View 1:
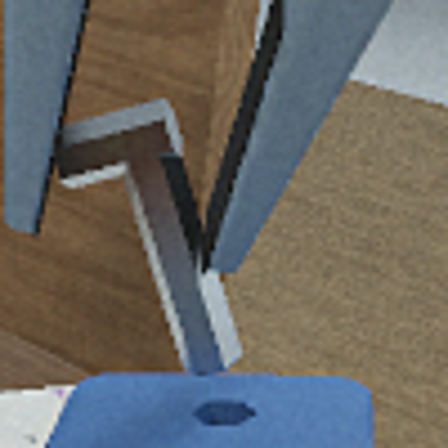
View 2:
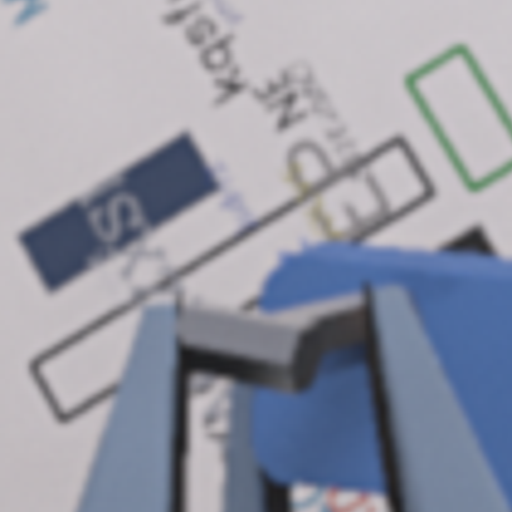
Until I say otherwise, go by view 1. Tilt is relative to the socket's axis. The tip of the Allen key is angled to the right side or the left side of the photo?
It is angled to the right side.
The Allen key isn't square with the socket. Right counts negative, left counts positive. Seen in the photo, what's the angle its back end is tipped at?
16°
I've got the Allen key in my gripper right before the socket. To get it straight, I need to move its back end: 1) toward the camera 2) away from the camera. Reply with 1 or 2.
1
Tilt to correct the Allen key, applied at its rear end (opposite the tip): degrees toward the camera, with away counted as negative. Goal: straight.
2°
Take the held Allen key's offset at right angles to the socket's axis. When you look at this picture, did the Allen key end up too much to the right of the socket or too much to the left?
left
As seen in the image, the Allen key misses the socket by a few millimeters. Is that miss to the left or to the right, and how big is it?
To the left, 1.1 mm
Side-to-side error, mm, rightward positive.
-1.1 mm
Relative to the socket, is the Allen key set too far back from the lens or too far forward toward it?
Too far back from the lens, 7.2 mm.
